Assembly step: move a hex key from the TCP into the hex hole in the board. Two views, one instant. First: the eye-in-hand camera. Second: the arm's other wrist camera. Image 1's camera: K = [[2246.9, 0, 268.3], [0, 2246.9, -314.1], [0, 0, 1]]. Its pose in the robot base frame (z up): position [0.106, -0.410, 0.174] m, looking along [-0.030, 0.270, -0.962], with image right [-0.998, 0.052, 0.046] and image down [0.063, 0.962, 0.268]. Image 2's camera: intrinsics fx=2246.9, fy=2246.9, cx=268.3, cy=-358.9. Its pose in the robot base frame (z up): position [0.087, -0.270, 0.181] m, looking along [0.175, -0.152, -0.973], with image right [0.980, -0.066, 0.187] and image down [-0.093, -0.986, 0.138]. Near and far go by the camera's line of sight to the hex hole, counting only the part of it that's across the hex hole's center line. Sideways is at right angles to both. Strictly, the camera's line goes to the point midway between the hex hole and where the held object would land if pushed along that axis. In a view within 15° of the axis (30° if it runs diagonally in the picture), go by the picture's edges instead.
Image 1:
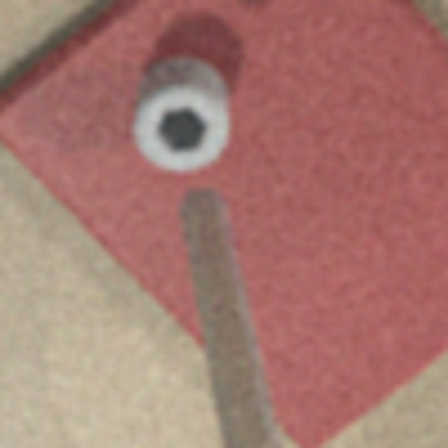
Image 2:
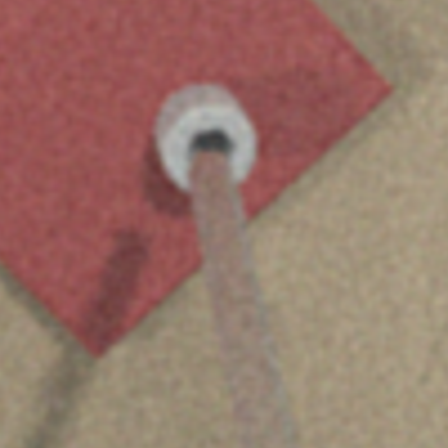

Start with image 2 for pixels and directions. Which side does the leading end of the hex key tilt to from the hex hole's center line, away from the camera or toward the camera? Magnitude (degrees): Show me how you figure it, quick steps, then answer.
Leading end at [209, 170]
30 mm back along its center line: [256, 392]
If it were straight, that would be at [292, 358]
The difference has a component of 15.8 px away from the camera
At about 15.78 px/mm, that's 15.8 / 15.78 = 1.0 mm
Its tail end leans asin(1.0 / 30) = 2° that way, so its leading end points toward the camera
So: toward, 2 degrees
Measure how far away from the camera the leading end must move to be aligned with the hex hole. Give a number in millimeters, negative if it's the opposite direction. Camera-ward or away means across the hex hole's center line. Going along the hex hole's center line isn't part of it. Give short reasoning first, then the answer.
Image 2: leading end at [209, 170], hex hole at [210, 151]
Image 1: leading end at [202, 205], hex hole at [181, 130]
Let g be the gap along the axis, d the offset away from image 2's camera, and s the offset to the right in image 2
s ≈ -0.6 mm
In image 2 it looks 1.1 mm out along the axis: 0.39 g + 0.92 d = 1.1
In image 1 it looks 5.3 mm out along the axis: 0.45 g - 0.83 d + 0.32 s = 5.3
Solving: g = 8.1 mm, d = -2.2 mm
So: 2.2
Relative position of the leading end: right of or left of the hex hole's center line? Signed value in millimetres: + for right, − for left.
-0.6
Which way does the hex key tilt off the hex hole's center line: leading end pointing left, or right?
right
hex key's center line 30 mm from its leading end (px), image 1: [247, 426]
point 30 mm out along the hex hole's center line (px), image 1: [185, 353]
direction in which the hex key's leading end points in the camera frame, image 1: [-0.12, -0.20, 0.97]
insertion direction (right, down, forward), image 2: [-0.19, -0.14, 0.97]
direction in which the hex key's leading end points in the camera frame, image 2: [-0.12, -0.20, 0.97]
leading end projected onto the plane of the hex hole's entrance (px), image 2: [192, 130]
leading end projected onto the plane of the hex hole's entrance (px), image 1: [200, 151]
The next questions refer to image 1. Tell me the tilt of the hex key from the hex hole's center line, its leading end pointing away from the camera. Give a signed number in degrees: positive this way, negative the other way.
4
